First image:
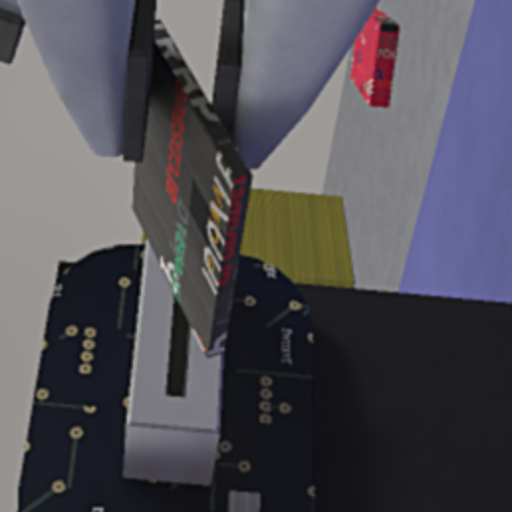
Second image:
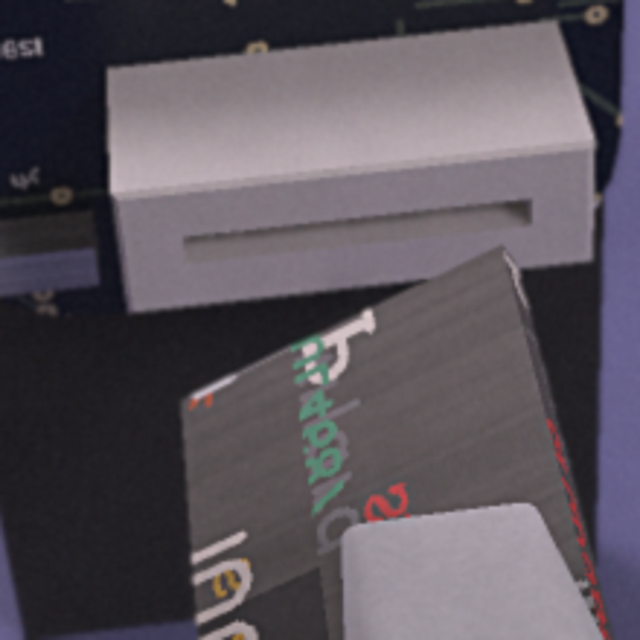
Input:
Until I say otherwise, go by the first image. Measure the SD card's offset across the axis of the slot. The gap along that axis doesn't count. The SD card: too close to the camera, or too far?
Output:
Too close
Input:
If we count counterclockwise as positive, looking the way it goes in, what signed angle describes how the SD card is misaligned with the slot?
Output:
27°
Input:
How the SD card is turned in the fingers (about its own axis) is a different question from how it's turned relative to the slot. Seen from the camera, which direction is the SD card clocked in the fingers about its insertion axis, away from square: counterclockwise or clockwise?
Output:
counterclockwise
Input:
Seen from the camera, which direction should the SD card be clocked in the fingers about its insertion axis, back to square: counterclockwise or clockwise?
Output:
clockwise
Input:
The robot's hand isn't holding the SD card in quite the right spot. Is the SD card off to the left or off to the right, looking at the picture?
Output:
It's off to the left.
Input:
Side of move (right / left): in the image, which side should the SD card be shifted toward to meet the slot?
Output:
Right
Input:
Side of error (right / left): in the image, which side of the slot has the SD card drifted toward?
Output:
Left
